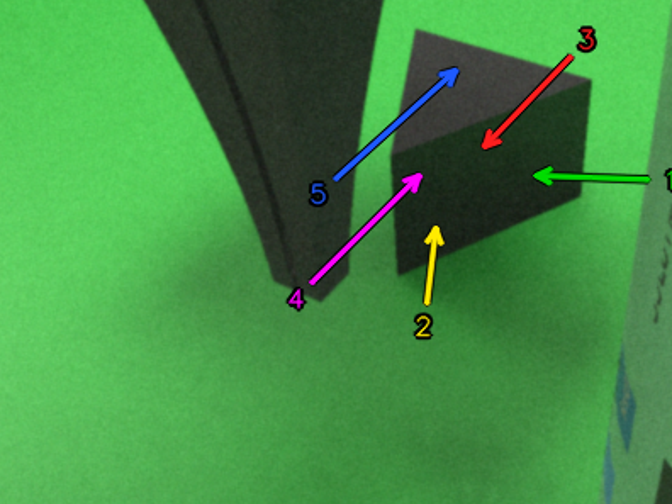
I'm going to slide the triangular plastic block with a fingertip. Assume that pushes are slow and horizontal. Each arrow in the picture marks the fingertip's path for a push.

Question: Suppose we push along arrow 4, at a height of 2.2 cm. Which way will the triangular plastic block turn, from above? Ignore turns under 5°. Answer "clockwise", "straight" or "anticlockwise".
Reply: straight
